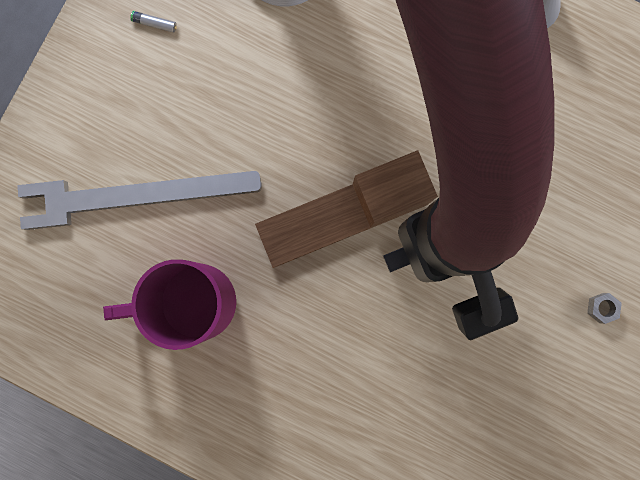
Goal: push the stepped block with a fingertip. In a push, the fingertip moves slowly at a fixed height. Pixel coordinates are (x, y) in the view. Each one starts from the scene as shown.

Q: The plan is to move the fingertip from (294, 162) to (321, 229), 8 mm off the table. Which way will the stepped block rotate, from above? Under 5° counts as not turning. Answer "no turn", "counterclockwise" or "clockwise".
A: counterclockwise

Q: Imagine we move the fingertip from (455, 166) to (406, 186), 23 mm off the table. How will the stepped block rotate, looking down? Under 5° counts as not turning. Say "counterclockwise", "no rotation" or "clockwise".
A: no rotation

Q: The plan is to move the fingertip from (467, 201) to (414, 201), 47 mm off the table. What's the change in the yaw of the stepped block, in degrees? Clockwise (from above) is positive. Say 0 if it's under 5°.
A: 0

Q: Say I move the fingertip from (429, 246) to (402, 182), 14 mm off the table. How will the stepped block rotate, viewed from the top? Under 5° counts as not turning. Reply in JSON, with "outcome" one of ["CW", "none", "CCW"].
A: {"outcome": "CCW"}

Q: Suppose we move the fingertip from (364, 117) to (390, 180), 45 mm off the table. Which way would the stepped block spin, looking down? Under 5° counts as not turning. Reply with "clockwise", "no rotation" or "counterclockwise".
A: clockwise

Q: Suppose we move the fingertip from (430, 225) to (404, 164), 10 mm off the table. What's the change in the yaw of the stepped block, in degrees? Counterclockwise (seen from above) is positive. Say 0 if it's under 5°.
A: 34

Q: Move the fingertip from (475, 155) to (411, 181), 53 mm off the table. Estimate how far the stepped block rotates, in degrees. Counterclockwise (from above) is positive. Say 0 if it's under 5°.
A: 0

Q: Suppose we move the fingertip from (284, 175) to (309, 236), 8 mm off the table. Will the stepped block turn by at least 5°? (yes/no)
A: yes

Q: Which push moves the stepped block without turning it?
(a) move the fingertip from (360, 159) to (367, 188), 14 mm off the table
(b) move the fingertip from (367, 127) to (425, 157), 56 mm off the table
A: (a)
